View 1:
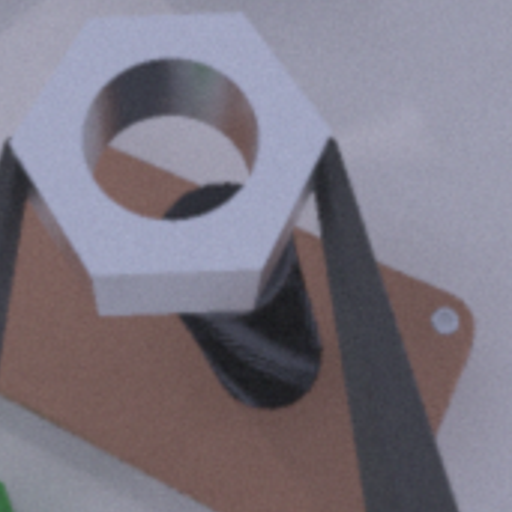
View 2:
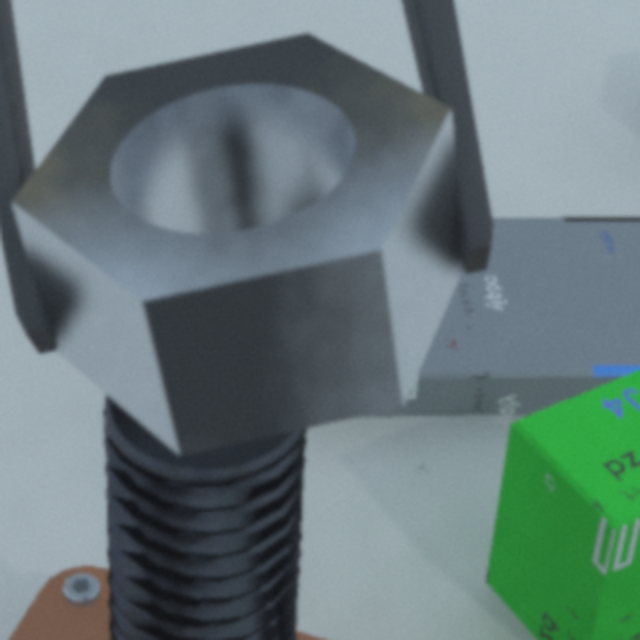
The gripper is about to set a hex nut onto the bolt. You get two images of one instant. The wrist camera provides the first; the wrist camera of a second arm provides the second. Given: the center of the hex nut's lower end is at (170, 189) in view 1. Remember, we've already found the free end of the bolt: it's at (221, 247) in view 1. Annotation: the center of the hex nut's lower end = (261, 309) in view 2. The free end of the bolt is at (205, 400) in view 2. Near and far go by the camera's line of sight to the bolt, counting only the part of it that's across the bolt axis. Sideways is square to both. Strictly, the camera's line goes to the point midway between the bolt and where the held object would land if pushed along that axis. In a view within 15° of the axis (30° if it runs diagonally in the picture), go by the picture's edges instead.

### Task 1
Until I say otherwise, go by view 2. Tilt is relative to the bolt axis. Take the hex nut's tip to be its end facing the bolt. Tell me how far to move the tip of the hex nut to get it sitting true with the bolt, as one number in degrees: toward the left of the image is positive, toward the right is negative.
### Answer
10°
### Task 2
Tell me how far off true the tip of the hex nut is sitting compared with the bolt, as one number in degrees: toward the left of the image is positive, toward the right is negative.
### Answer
-10°
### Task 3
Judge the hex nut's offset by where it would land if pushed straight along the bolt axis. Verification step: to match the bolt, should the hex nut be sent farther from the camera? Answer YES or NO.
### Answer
YES
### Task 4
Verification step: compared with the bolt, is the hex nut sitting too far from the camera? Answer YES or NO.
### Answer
NO
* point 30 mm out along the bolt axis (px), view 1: (185, 164)
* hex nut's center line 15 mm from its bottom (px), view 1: (170, 143)
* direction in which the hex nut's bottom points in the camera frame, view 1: [0.00, 0.48, 0.88]
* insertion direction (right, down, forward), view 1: [0.17, 0.47, 0.86]
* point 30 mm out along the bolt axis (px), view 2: (208, 139)
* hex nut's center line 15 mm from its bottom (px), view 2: (235, 174)
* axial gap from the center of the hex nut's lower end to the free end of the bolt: 13.8 mm
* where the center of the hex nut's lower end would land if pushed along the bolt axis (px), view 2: (257, 422)
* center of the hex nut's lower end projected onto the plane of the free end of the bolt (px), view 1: (188, 225)
